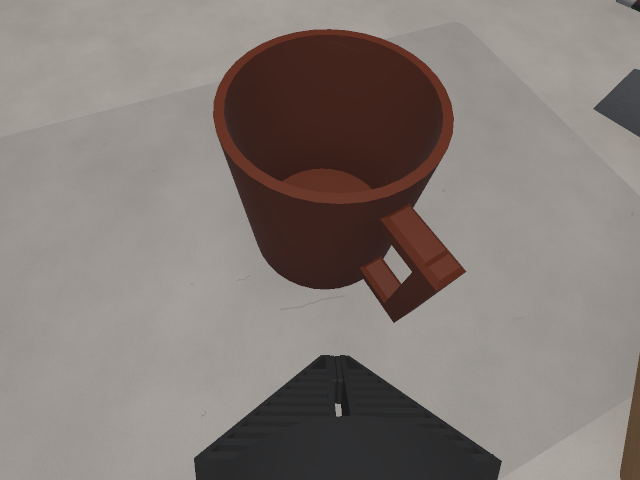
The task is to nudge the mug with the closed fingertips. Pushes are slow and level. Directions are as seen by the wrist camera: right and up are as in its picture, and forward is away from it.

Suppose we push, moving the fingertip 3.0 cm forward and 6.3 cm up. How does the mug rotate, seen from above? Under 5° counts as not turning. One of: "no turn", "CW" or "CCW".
no turn

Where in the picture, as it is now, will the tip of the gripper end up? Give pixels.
(331, 217)

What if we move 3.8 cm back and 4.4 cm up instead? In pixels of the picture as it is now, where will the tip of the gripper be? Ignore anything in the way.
(340, 266)

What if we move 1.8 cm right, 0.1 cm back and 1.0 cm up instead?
(378, 341)

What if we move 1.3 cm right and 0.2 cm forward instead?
(366, 364)

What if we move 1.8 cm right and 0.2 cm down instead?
(378, 371)

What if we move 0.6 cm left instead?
(319, 366)

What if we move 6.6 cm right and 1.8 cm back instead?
(524, 387)
